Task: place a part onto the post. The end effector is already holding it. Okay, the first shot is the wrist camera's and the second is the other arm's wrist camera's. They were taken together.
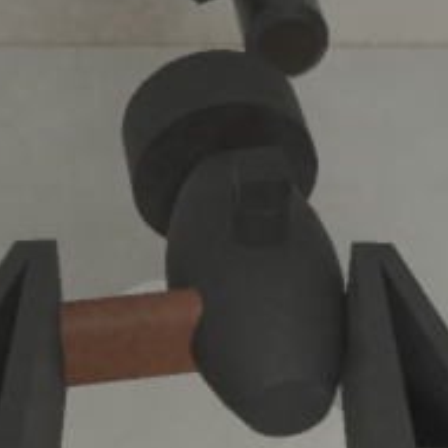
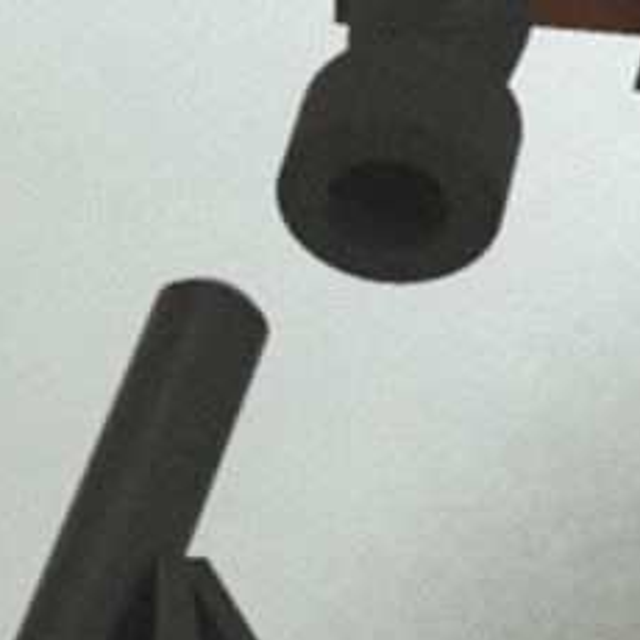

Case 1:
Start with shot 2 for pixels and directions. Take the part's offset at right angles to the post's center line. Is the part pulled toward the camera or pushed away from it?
pulled

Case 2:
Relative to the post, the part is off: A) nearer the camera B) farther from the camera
A

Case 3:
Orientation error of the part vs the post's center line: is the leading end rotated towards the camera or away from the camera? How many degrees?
Towards, 5°

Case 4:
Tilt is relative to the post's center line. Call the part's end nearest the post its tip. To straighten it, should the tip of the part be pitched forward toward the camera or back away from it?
The tip should be pitched back away from the camera.

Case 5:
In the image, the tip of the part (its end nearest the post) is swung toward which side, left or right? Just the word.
right

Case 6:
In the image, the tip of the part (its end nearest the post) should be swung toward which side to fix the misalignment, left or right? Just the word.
left

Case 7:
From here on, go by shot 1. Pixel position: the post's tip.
(288, 47)

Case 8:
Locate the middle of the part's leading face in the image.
(210, 124)

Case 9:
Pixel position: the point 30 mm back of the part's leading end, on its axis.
(274, 357)

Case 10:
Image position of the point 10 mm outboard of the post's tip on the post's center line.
(304, 101)

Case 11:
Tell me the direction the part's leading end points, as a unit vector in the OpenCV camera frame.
[-0.19, -0.73, 0.65]

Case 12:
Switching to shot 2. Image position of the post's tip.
(216, 305)

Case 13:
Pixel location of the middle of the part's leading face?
(386, 207)

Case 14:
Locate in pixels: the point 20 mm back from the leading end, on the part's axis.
(438, 23)

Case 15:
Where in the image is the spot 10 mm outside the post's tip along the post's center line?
(258, 200)

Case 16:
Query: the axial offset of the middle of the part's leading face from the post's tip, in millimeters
12 mm

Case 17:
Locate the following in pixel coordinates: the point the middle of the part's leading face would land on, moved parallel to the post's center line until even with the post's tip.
(339, 337)

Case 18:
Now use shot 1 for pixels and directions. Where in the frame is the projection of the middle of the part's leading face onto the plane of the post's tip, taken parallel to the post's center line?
(198, 58)

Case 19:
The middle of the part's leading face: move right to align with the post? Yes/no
Yes

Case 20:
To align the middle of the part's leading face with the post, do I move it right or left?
Right
